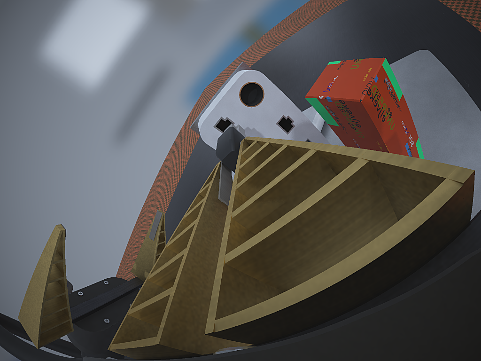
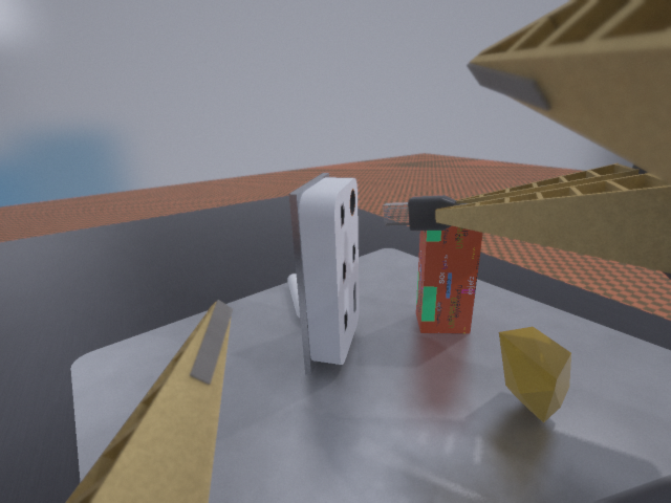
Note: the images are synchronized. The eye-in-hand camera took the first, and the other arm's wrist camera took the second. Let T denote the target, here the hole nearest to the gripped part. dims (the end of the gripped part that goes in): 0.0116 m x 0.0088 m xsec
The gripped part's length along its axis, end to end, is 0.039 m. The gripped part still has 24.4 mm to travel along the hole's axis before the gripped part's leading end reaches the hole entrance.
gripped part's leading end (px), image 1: [235, 133]
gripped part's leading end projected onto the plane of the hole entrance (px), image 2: [343, 213]
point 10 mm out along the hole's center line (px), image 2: [359, 215]
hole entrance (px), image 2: [342, 215]
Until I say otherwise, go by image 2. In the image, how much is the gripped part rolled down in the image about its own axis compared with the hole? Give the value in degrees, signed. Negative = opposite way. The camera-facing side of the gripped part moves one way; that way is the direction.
-4
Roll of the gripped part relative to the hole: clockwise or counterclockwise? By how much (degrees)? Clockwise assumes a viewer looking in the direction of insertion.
4 degrees clockwise
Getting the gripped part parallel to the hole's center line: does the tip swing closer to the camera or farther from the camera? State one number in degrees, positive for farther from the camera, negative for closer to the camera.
-12
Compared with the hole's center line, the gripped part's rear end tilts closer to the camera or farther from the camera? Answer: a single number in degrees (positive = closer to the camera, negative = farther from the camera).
12
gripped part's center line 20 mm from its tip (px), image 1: [235, 146]
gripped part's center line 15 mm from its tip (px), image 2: [411, 213]
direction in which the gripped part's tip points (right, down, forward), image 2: [-0.90, -0.02, 0.44]
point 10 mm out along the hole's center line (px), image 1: [227, 131]
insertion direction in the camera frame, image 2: [-0.97, -0.06, 0.24]
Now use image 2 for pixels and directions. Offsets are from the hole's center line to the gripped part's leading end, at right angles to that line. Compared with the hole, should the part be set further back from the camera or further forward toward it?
Further forward
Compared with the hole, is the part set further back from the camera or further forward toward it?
Further back
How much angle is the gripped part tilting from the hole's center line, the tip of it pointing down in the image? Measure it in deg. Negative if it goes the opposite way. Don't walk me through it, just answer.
3
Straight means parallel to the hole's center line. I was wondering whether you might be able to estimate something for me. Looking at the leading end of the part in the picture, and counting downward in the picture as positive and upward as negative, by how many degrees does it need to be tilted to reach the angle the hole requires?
-3°
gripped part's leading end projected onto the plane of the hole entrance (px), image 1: [227, 123]
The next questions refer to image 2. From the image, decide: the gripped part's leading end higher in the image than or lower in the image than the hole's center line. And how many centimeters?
0.12 cm higher
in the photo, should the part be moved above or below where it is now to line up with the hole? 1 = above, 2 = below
2
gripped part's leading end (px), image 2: [385, 214]
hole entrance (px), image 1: [224, 127]
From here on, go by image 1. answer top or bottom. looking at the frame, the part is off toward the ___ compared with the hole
top
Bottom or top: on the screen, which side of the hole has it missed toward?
top
